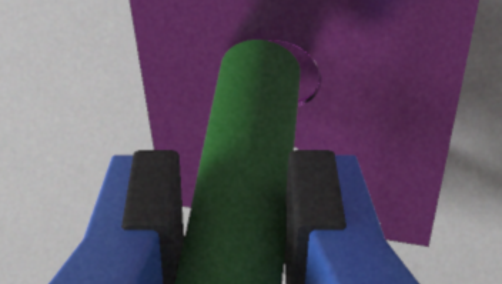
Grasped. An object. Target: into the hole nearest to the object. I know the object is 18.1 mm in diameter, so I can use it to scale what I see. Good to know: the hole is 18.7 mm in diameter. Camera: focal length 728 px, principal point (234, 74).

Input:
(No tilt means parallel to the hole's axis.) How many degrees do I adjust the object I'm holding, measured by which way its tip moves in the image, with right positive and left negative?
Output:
7°
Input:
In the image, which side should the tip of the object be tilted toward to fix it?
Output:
Right
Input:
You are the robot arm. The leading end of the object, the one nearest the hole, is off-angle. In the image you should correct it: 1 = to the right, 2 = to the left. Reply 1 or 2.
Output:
1
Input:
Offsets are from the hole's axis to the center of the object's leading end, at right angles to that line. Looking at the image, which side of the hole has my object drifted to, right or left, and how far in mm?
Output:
Left, 4.1 mm
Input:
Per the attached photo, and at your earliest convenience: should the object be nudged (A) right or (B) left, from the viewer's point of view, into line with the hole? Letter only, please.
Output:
A
